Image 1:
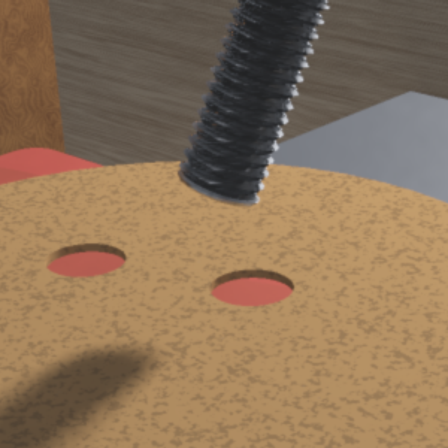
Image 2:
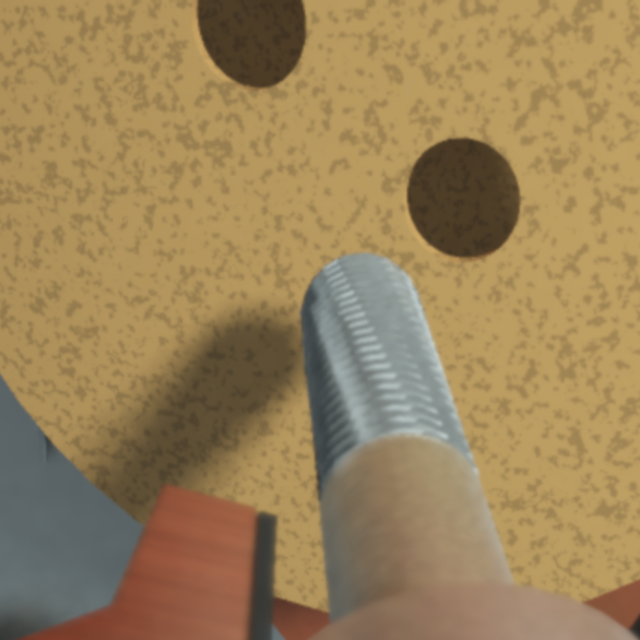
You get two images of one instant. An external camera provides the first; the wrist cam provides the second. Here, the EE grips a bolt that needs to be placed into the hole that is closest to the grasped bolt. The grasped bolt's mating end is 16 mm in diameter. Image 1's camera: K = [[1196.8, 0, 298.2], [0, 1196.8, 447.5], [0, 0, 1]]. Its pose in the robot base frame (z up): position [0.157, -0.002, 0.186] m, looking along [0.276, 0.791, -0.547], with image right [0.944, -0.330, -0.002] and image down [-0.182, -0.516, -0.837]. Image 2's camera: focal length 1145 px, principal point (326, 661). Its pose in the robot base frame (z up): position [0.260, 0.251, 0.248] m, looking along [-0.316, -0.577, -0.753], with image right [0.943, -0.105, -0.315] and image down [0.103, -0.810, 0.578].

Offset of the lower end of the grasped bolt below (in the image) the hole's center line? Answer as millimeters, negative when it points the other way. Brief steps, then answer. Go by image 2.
Tip at (359, 310), hole at (461, 201)
Gap along the axis ≈ 24.2 mm
Pushed straight in, it lands at (407, 253)
Its miss has a component of 57.0 px down in the image
Scale that way ≈ 7.07 px/mm
Offset = 57.0 / 7.07 = 8.1 mm
=> +8.1
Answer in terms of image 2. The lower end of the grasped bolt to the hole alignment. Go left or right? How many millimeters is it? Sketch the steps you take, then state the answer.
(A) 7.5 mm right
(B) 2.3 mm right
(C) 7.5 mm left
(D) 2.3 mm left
Tip at (359, 310), hole at (461, 201)
Gap along the axis ≈ 24.2 mm
Pushed straight in, it lands at (407, 253)
Its miss has a component of 50.5 px left
Scale that way ≈ 6.74 px/mm
Offset = 50.5 / 6.74 = 7.5 mm
=> A
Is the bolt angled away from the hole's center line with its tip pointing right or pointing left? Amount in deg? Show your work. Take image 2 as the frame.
Tip at (359, 310)
50 mm back along its center line: (397, 491)
If it were straight, that would be at (211, 485)
The difference has a component of 177.1 px right
At about 9.76 px/mm, that's 177.1 / 9.76 = 18.1 mm
Its tail end leans asin(18.1 / 50) = 21° that way, so its tip points left
=> Left, 21 deg
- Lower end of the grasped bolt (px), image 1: (217, 189)
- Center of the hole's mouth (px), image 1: (251, 287)
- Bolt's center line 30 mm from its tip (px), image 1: (272, 28)
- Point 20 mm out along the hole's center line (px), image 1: (249, 192)
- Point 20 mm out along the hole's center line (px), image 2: (425, 244)
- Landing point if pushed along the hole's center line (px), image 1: (221, 308)
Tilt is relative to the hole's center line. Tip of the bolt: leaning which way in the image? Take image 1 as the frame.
Left
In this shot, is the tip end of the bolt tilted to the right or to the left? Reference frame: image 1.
It's tilted to the left.
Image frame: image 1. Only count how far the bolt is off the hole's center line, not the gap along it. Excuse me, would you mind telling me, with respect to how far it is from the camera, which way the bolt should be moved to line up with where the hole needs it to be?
Farther from the camera
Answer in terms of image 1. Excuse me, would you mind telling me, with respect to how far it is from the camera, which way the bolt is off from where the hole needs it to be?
Too near the camera
